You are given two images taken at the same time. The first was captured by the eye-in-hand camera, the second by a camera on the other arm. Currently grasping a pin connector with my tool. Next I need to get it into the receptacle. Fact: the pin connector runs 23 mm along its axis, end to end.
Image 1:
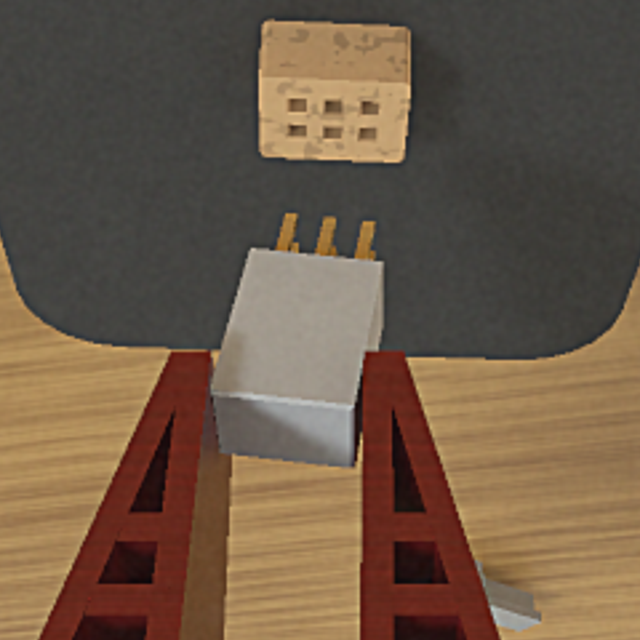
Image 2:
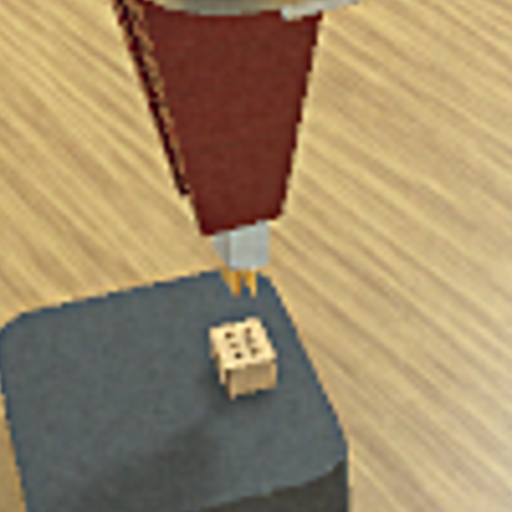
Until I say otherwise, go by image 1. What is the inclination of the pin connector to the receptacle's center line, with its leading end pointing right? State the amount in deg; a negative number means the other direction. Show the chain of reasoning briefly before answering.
Leading end at [330, 236]
20 mm back along its center line: [290, 401]
If it were straight, that would be at [325, 424]
The difference has a component of 35.2 px left
At about 12.13 px/mm, that's 35.2 / 12.13 = 2.9 mm
Its back end leans asin(2.9 / 20) = 8° that way, so its leading end points right
So: 8

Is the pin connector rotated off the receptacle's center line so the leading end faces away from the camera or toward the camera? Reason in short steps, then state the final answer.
If it were straight, the pin connector would be seen about 51° from end-on
It's seen about 43° from end-on
Its back end leans 51 - 43 = 8° toward the camera, so its leading end points away from the camera
So: Away

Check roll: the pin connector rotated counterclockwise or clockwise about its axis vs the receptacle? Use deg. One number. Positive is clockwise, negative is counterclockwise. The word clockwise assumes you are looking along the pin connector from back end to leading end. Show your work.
Across its leading end, its midline runs from [287, 232] to [374, 241]
Matched to the receptacle, that would run from [287, 230] to [374, 242]
So it's rolled about 3° counterclockwise
So: -3

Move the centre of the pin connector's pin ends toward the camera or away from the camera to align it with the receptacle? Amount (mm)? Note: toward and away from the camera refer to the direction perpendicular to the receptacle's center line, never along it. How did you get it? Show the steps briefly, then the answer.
Image 1: leading end at [330, 236], receptacle at [333, 121]
Image 2: leading end at [239, 286], receptacle at [242, 343]
Let g be the gap along the axis, d the offset away from image 1's camera, and s the offset to the right in image 1
s ≈ 0.0 mm
In image 1 it looks 10.2 mm out along the axis: 0.72 g + 0.69 d = 10.2
In image 2 it looks 0.9 mm across the axis (right is positive): -0.98 d + 0.19 s = 0.9
Solving: g = 15.0 mm, d = -0.9 mm
So: Away, 0.9 mm

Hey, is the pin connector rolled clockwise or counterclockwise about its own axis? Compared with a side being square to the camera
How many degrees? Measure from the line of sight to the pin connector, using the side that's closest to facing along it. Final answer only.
Counterclockwise, 11°
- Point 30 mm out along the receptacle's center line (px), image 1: [326, 380]
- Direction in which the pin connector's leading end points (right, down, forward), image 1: [0.14, -0.78, 0.62]
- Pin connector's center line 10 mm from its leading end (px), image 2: [240, 241]
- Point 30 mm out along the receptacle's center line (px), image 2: [228, 226]
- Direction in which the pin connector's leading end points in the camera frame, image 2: [-0.04, 0.84, 0.54]
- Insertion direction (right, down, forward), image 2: [0.06, 0.73, 0.68]
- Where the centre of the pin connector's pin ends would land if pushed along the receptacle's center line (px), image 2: [245, 342]
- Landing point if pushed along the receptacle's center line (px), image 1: [333, 115]
